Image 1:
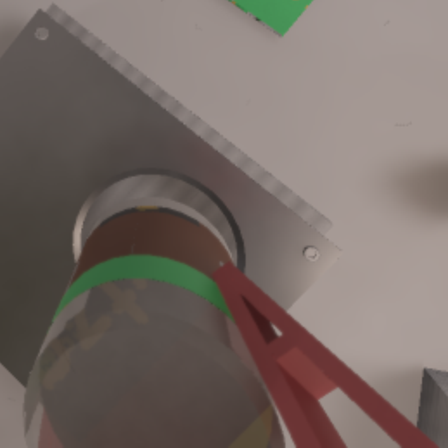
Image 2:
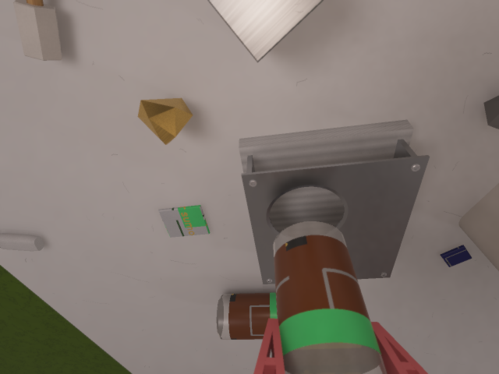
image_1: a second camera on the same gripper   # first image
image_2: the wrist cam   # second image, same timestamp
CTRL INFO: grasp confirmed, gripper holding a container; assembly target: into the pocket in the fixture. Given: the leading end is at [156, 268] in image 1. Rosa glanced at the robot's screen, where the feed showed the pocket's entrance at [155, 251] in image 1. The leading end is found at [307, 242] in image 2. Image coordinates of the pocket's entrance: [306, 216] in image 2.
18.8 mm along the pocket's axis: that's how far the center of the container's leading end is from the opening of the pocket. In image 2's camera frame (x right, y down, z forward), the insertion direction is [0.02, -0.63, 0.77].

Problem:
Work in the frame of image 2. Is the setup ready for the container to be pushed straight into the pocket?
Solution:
Yes. It's lined up and straight, so push it straight in.
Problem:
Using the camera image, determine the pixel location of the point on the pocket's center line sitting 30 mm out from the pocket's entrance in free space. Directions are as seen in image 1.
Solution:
[153, 293]
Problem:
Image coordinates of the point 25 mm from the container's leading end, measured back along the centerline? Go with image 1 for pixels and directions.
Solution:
[154, 309]
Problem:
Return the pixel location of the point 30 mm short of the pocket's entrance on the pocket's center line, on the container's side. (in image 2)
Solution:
[314, 258]
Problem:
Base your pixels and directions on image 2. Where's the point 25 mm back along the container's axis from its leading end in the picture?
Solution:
[315, 284]
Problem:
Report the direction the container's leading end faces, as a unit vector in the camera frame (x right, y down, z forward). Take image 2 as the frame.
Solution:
[0.02, -0.63, 0.77]
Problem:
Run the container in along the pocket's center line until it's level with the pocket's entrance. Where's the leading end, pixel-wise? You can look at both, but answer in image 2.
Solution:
[303, 217]
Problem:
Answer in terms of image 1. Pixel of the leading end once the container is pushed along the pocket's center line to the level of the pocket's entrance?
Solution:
[157, 244]
